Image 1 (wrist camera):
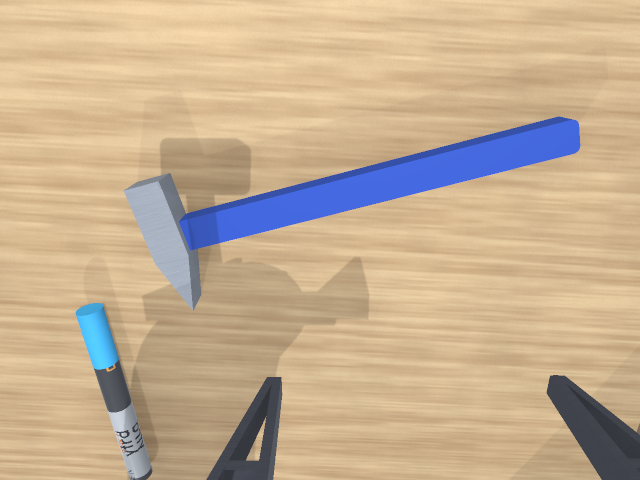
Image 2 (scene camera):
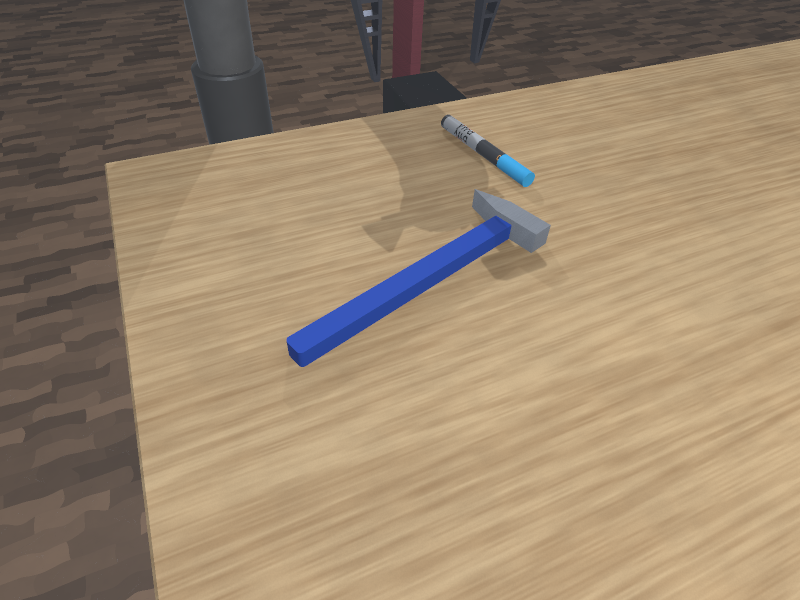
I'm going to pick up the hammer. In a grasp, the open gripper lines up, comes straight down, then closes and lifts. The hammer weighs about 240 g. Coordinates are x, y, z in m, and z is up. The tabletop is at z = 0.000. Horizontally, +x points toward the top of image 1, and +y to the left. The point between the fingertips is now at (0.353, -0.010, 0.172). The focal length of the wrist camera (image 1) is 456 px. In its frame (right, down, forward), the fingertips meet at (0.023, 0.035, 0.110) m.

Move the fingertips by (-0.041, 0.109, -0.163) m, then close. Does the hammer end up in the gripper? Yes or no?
Yes

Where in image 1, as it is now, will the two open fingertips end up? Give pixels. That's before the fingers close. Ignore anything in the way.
(126, 264) and (231, 263)

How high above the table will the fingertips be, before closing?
0.009 m

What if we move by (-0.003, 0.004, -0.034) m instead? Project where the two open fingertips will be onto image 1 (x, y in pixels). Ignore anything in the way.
(277, 323) and (482, 322)

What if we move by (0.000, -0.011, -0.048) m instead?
(326, 293) and (515, 292)

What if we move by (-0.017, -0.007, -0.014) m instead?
(314, 402) and (541, 401)

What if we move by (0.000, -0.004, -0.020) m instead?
(300, 338) and (528, 337)

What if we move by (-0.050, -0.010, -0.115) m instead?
(321, 319) and (446, 318)
